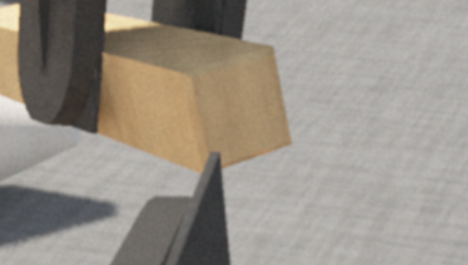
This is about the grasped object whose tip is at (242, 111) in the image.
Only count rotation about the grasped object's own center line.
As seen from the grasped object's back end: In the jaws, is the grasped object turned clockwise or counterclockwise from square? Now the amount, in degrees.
clockwise, 20°
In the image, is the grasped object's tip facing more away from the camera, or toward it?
toward
